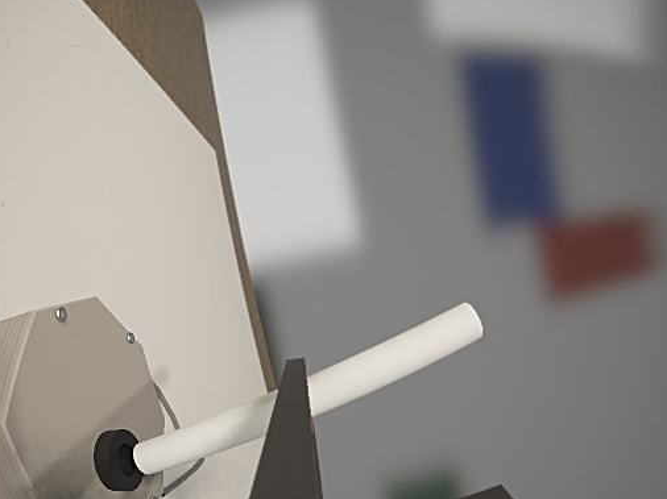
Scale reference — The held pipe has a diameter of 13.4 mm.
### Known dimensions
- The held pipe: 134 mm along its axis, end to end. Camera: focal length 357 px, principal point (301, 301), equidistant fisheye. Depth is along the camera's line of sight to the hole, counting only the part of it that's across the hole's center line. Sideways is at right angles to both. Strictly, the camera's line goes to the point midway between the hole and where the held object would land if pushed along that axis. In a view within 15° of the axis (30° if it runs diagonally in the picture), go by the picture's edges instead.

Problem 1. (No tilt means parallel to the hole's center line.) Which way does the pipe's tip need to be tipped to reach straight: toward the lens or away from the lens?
Toward the lens, by 7.8°.

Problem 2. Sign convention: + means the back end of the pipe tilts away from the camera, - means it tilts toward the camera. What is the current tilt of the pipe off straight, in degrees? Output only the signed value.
-7.8

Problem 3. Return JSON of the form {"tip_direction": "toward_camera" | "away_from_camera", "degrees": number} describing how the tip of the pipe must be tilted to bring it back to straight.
{"tip_direction": "toward_camera", "degrees": 7.8}

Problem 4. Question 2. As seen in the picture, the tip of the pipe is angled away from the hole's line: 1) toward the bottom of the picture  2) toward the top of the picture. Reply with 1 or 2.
1

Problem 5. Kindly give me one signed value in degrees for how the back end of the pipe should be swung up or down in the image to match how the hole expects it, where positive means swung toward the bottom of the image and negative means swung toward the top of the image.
+11.1°
